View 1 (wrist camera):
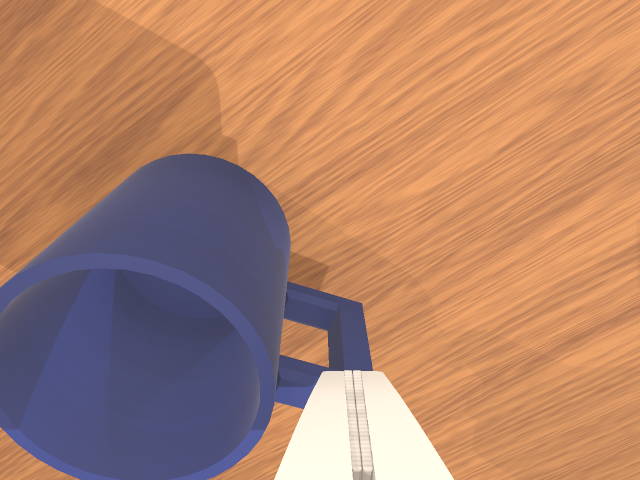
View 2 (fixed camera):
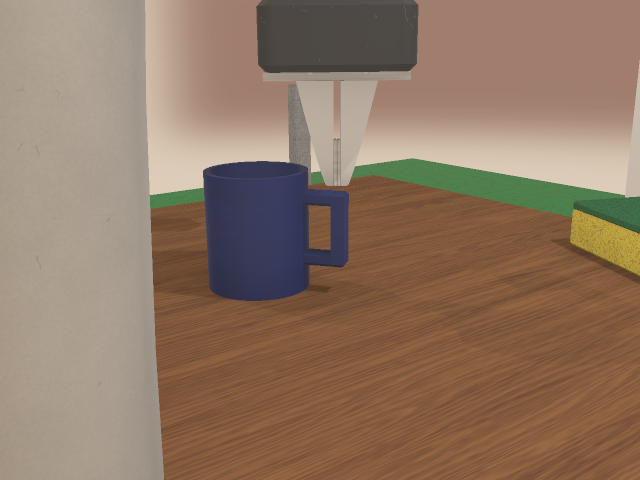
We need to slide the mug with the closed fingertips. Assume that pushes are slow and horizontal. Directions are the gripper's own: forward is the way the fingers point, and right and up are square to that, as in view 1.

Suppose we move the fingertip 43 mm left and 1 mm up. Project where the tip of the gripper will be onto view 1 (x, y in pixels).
(184, 372)

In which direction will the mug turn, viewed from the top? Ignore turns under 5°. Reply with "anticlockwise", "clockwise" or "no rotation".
no rotation
